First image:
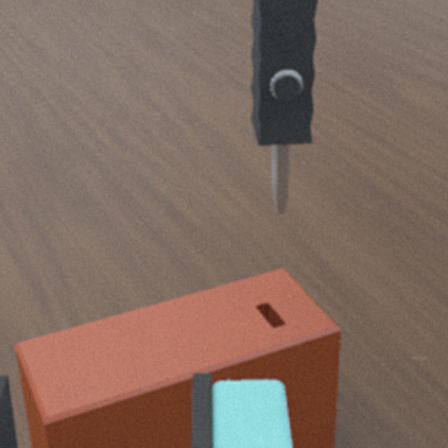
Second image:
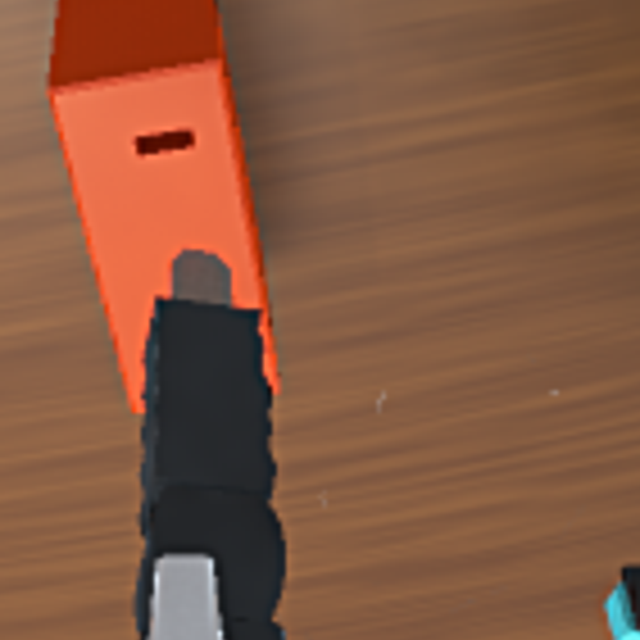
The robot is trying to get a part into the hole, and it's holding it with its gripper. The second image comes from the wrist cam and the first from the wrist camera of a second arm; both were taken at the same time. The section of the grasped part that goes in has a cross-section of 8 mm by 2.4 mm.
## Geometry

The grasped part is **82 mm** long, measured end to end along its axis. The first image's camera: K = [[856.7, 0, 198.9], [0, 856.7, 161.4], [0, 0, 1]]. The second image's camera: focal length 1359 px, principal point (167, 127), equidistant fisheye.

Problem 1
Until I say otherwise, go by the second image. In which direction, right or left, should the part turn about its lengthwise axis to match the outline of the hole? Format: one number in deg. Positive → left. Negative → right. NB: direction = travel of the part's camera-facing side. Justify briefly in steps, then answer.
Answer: Across its leading end, its midline runs from (184, 251) to (213, 255)
Matched to the hole, that would run from (184, 255) to (213, 251)
So it's rolled about 20° right
So: 20
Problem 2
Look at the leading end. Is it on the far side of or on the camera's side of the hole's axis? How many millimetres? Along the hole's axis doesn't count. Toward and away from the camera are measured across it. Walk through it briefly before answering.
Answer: The second image: leading end at (198, 253), hole at (165, 142)
The first image: leading end at (279, 209), hole at (270, 315)
Let g be the gap along the axis, d the offset away from the second image's camera, and s the offset to the right in the second image
s ≈ 4.0 mm
In the second image it looks 14.9 mm out along the axis: 0.52 g + 0.86 d - 0.02 s = 14.9
In the first image it looks 21.1 mm out along the axis: 0.8 g - 0.21 d - 0.57 s = 21.1
Solving: g = 29.2 mm, d = -0.2 mm
So: 0.2 mm to the camera's side
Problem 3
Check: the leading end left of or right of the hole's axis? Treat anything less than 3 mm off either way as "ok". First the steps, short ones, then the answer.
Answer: Leading end at (198, 253), hole at (165, 142)
Gap along the axis ≈ 29.3 mm
Pushed straight in, it lands at (191, 139)
Its miss has a component of 26.5 px right
Scale that way ≈ 6.64 px/mm
Offset = 26.5 / 6.64 = 4.0 mm
So: Right
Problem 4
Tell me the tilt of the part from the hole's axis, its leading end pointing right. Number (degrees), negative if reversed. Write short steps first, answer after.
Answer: Leading end at (198, 253)
50 mm back along its center line: (207, 530)
If it were straight, that would be at (216, 534)
The difference has a component of 8.8 px left
At about 9.68 px/mm, that's 8.8 / 9.68 = 0.9 mm
Its tail end leans asin(0.9 / 50) = 1° that way, so its leading end points right
So: 1
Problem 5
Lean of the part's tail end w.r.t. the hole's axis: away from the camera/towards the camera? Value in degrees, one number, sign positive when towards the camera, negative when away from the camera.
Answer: 1
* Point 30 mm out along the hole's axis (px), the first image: (271, 197)
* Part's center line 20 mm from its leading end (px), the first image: (280, 118)
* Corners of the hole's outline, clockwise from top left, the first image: (254, 305), (267, 301), (287, 324), (273, 328)
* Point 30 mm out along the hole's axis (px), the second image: (168, 259)
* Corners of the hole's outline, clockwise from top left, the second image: (133, 137), (192, 127), (196, 146), (137, 156)
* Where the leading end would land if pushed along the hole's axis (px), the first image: (277, 325)
